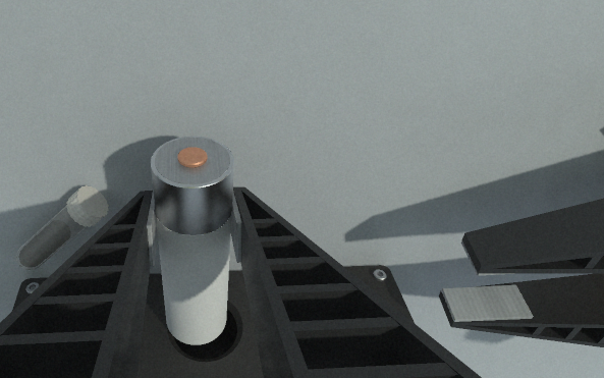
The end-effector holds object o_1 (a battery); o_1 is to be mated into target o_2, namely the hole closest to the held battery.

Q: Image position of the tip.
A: (196, 317)
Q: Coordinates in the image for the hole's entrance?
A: (205, 325)
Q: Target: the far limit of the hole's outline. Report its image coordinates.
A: (204, 297)
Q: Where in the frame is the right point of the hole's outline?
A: (237, 324)
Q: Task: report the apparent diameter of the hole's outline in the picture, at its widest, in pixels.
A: 65
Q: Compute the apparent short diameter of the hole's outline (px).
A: 58
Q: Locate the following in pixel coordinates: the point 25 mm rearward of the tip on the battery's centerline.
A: (195, 272)
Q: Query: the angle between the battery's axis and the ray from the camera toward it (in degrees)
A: 32
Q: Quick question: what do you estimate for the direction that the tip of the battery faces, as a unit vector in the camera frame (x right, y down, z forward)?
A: [0.00, 0.78, 0.63]
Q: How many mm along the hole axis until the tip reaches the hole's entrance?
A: 1 mm
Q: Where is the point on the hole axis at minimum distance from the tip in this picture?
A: (205, 323)
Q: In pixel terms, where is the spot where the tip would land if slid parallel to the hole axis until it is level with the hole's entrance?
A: (196, 319)
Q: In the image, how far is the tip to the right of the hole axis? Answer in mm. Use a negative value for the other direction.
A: -3
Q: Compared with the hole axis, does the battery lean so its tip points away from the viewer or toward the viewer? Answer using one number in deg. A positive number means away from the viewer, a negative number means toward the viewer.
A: 0
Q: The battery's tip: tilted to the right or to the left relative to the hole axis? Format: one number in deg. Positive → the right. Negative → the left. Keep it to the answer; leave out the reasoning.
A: 0
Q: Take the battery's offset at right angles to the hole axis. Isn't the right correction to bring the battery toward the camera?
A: Yes
